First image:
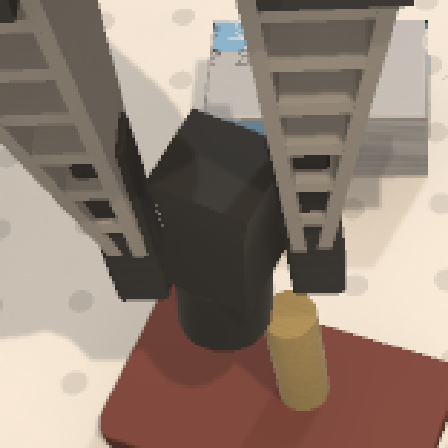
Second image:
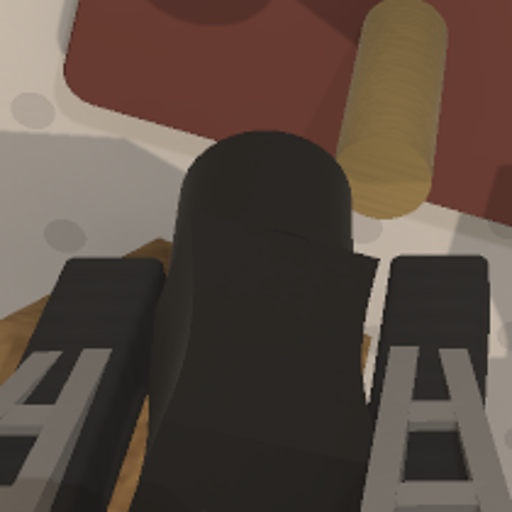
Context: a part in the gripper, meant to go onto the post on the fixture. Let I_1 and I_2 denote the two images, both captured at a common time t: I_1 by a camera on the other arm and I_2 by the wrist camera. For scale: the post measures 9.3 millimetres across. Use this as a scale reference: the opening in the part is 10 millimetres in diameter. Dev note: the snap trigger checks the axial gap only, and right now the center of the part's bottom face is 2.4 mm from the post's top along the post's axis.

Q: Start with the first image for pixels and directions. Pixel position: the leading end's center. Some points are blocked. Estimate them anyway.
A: (225,312)
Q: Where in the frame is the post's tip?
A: (289,313)
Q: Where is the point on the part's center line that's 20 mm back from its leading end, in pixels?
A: (222,245)
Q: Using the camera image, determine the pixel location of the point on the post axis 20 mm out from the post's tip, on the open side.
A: (276,250)
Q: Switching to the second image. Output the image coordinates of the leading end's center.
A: (266,200)
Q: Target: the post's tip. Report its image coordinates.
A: (381,179)
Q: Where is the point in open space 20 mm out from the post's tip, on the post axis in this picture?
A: (359,316)
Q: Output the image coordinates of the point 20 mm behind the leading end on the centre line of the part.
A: (257,336)
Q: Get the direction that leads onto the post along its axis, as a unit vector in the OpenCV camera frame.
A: [-0.03, -0.54, 0.84]
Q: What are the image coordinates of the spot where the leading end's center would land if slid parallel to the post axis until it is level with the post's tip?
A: (270,185)
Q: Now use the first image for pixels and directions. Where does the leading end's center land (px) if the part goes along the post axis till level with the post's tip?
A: (227,319)
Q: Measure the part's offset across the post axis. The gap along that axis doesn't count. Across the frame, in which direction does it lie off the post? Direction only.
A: left
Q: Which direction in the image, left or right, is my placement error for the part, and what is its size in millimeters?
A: Left, 10.2 mm
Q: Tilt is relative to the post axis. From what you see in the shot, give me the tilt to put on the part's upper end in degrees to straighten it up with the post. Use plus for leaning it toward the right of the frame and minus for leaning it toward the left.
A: -7.0°
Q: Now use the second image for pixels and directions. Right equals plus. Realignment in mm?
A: 9.9 mm
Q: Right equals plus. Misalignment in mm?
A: -9.9 mm
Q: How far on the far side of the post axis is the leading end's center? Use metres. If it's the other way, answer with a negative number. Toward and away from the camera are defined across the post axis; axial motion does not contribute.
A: 0.0032
